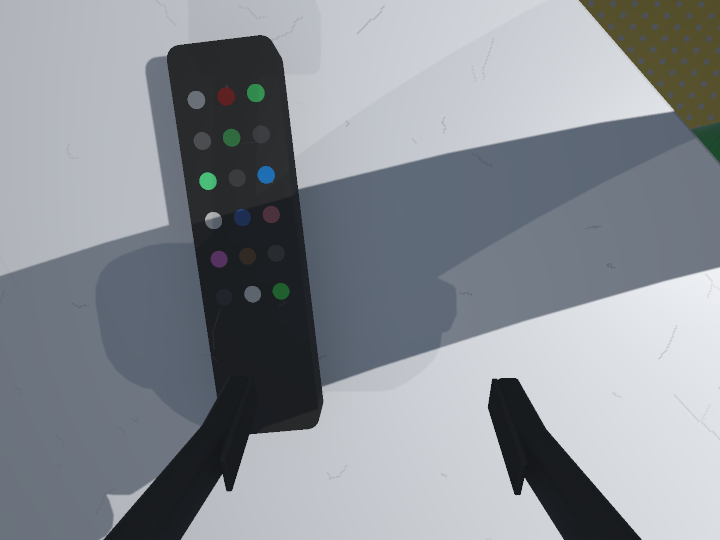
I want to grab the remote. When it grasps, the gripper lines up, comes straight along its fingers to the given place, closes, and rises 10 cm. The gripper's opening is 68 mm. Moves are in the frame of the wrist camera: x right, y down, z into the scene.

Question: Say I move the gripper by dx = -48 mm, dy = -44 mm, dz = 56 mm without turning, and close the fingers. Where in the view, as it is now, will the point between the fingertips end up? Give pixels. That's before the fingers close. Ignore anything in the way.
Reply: (253, 250)

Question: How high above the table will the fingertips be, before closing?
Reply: 17 mm

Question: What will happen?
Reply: It's held firmly, and lifts cleanly.

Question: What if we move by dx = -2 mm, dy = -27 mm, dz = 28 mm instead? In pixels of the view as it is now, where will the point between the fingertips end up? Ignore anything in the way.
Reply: (364, 292)

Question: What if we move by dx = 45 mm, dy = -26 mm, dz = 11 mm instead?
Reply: (513, 300)

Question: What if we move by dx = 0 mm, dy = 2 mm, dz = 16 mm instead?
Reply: (370, 386)

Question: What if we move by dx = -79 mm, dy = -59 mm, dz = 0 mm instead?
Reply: (102, 190)
